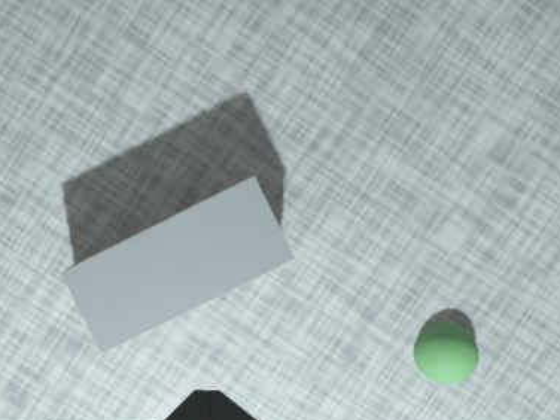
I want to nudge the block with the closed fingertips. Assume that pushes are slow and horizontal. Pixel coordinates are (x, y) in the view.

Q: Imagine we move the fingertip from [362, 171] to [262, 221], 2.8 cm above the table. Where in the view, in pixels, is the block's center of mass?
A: [176, 261]

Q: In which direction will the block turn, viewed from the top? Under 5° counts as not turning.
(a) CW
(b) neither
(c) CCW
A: b
